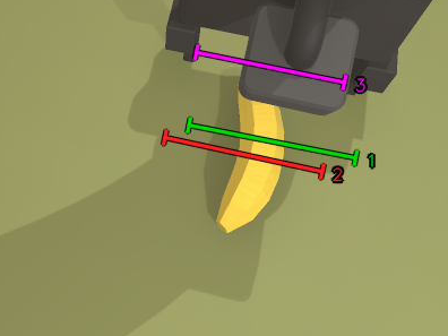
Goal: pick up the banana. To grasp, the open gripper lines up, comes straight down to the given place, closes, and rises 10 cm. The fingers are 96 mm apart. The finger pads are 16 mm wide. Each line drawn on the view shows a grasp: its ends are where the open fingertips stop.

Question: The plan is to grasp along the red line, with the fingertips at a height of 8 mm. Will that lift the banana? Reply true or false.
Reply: true
